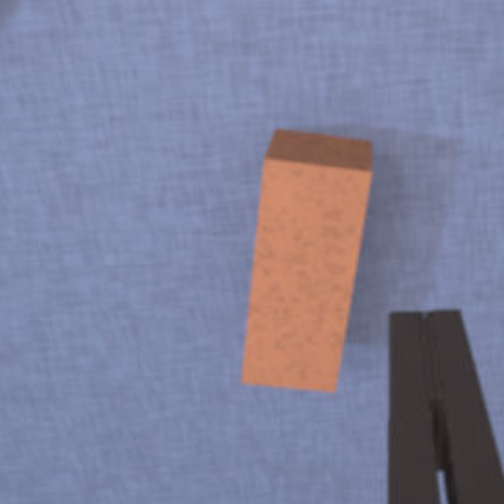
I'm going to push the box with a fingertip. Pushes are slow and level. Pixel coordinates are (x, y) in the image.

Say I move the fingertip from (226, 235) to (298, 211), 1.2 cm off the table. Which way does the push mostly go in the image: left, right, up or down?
right

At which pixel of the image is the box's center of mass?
(305, 262)

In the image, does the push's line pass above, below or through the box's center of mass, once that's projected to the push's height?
Above it

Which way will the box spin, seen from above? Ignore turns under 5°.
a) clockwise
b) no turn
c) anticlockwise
a
